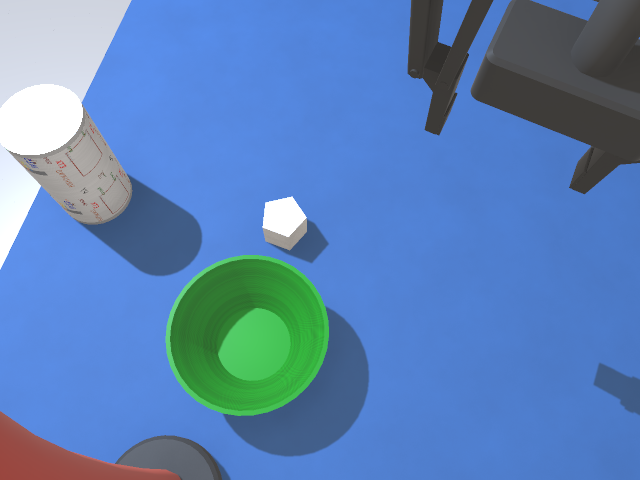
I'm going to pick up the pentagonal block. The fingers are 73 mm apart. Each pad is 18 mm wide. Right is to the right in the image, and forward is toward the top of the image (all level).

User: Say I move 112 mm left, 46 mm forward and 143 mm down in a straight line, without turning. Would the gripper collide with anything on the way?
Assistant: No.
